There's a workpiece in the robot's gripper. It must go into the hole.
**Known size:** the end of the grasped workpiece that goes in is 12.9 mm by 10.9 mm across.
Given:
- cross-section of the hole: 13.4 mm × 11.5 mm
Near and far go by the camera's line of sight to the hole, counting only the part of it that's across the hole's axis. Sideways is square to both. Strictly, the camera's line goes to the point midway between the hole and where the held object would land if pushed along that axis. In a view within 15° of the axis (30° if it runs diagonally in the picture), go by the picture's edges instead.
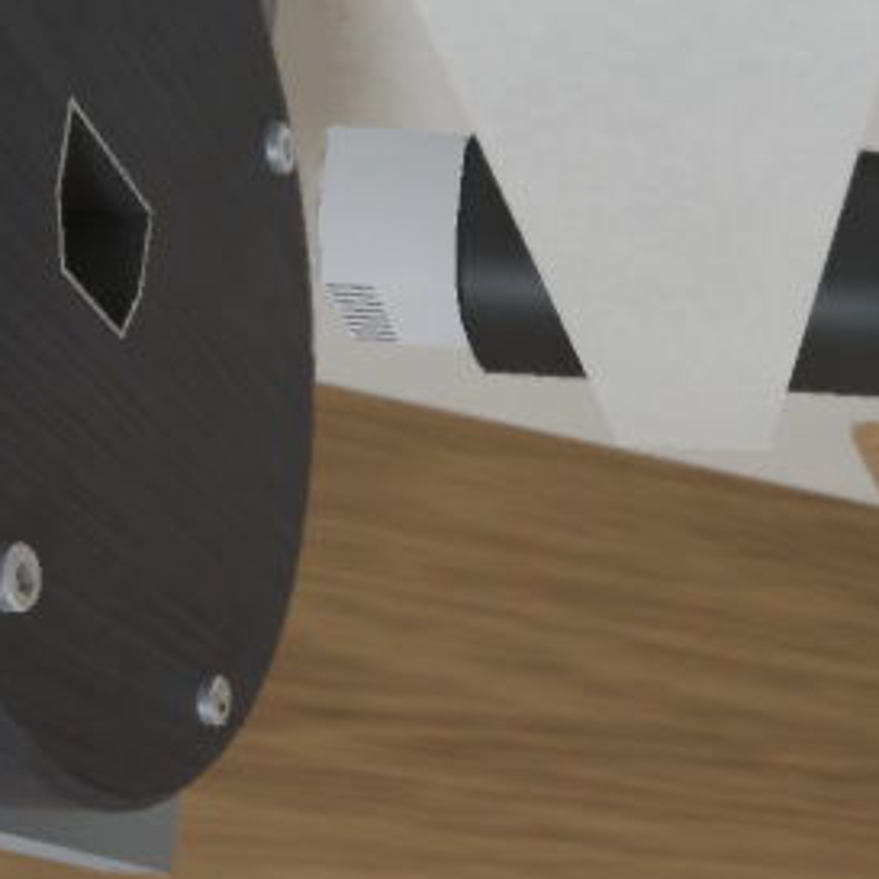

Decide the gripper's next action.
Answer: It's lined up and straight, so push it straight in.
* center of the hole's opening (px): (103, 231)
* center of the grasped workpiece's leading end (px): (341, 244)
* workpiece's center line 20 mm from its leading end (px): (605, 261)
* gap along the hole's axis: 17.9 mm
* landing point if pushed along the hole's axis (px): (104, 231)
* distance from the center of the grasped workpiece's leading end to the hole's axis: 0.2 mm
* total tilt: 1°
